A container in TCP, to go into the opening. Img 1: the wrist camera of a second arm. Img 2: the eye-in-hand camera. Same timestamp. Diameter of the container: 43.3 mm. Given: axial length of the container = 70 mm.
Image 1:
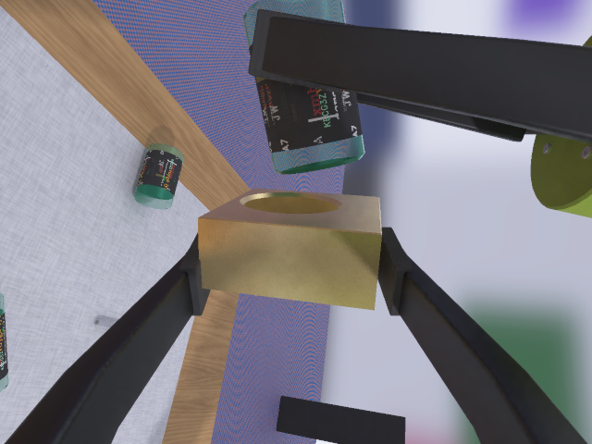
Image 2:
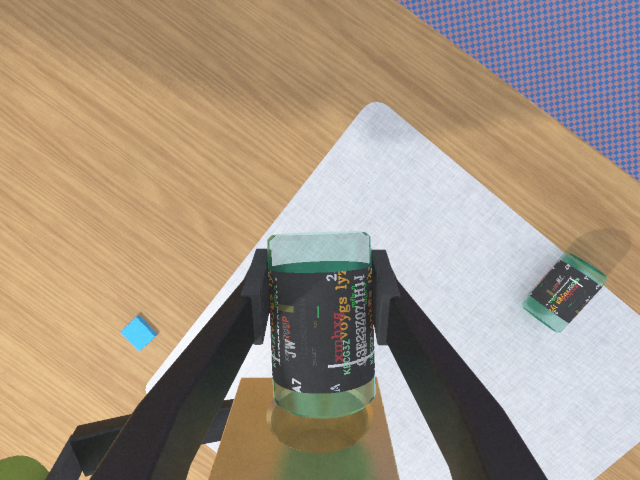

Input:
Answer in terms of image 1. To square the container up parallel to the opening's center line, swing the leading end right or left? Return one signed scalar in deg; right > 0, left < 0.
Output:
-13.2

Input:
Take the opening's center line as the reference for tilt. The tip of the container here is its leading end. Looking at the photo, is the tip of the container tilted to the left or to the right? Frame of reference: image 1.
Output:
To the right.

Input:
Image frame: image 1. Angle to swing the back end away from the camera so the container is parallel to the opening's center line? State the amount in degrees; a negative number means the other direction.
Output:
-0.8

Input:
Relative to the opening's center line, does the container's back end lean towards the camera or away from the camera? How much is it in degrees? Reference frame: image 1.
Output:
away, 0.8 degrees
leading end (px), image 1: [319, 165]
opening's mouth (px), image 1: [291, 201]
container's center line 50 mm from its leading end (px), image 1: [299, 53]
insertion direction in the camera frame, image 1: [-0.04, 0.97, 0.26]
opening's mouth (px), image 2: [319, 412]
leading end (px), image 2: [324, 396]
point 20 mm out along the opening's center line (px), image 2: [319, 375]
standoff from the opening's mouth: 18 mm
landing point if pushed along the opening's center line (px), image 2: [324, 431]
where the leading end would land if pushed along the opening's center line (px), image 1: [317, 202]
